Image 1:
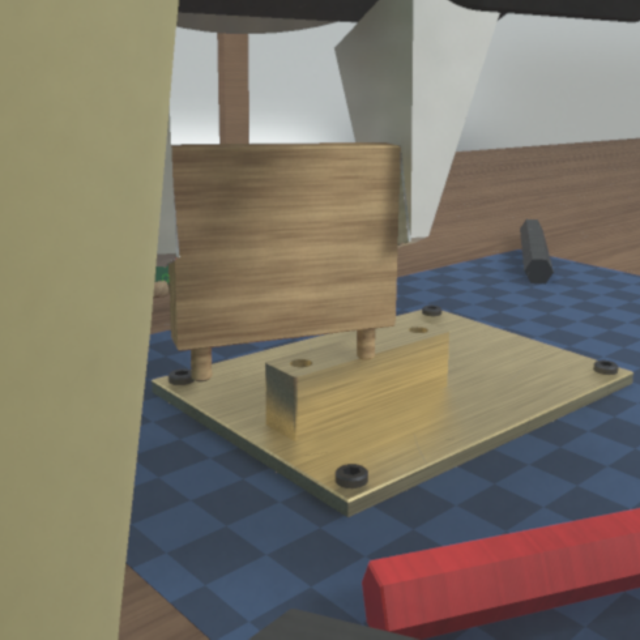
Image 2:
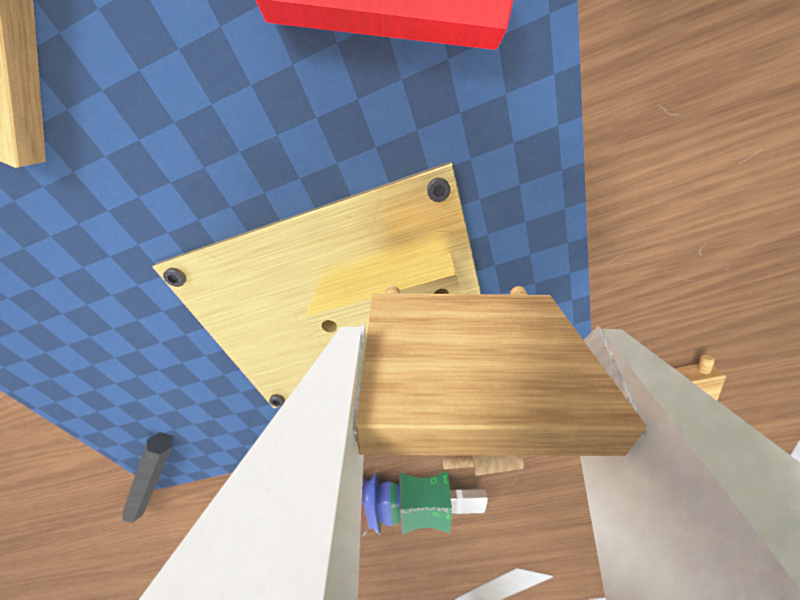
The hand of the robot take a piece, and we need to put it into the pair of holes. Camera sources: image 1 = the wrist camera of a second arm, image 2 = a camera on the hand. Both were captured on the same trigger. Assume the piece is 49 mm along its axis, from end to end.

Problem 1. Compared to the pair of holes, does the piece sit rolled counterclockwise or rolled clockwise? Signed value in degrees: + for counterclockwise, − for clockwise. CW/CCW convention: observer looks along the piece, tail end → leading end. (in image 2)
-19.1

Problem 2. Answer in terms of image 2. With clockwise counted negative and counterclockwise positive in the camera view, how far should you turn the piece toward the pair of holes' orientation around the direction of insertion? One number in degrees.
+19.1°

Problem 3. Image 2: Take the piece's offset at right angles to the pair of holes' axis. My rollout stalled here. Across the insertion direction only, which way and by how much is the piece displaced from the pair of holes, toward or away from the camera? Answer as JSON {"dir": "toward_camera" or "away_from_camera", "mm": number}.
{"dir": "toward_camera", "mm": 5.3}

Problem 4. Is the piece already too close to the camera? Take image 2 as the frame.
Yes
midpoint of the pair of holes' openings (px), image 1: (363, 345)
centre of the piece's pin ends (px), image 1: (287, 367)
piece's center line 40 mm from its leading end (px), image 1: (287, 186)
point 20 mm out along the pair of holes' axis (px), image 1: (365, 264)
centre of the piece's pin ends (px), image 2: (454, 290)
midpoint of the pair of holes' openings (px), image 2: (383, 311)
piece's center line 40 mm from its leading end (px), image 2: (485, 400)
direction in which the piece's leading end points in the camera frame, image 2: [0.00, -0.55, 0.83]
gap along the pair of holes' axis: 0.1 mm
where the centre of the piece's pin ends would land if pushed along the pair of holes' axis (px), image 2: (454, 290)
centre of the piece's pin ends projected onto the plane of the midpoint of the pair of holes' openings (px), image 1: (287, 368)
